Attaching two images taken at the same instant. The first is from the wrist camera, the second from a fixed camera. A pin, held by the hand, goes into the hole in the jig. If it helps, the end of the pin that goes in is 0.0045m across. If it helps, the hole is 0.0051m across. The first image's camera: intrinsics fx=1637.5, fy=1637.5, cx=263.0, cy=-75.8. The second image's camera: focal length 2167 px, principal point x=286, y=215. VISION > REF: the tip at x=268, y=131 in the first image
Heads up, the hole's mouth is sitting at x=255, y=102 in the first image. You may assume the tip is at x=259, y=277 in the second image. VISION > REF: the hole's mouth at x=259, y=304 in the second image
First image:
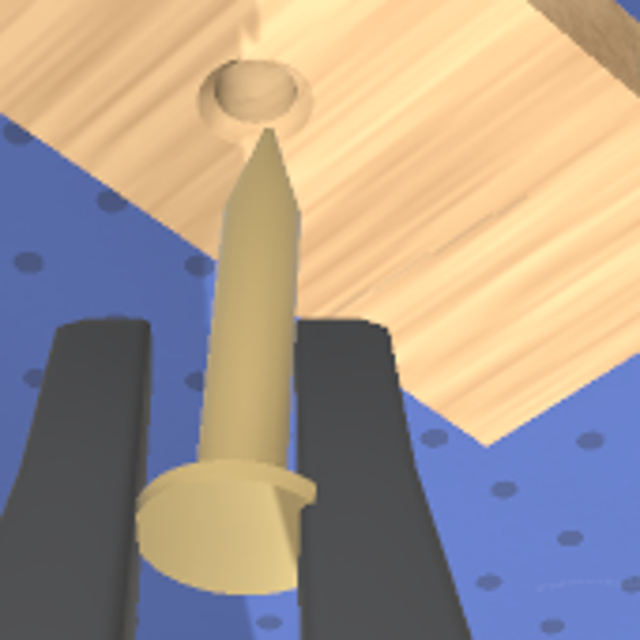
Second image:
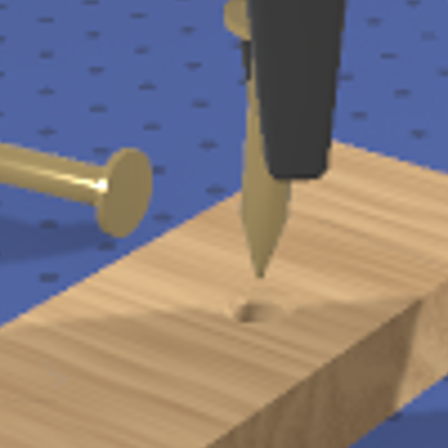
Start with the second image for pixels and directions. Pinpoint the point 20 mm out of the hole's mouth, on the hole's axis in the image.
x=255, y=106
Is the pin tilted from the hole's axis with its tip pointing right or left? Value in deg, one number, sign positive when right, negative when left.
-5
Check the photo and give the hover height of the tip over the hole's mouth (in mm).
2
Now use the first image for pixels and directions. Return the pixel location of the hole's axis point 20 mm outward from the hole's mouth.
x=254, y=357
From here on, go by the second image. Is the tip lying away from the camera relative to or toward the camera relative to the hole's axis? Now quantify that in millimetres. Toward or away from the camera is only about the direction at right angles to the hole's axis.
1 mm away
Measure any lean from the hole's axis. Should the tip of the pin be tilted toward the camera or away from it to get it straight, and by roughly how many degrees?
Toward the camera, 3°
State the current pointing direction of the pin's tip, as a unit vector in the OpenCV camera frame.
[-0.07, 0.87, 0.48]
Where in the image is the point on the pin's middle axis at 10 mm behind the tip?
x=266, y=182
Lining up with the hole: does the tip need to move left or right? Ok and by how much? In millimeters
0 mm
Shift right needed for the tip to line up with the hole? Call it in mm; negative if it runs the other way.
0
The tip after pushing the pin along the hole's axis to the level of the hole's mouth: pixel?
x=259, y=300
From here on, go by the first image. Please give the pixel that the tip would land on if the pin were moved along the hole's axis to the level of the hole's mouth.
x=268, y=104
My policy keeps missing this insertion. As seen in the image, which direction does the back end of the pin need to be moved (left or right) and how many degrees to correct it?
Right, 3 degrees
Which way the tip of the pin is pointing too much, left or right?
It points too much to the right.
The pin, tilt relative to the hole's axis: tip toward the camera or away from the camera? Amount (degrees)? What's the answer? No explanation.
4° toward
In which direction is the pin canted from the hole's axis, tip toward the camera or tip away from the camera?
Toward
